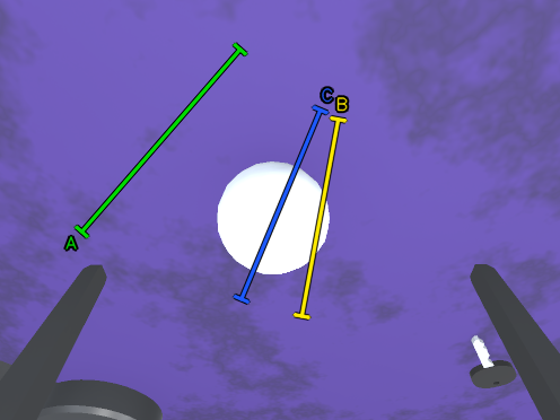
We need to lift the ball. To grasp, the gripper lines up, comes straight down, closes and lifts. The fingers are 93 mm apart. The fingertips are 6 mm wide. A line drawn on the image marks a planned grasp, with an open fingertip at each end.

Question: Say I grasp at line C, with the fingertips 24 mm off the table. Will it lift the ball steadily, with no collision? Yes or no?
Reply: Yes
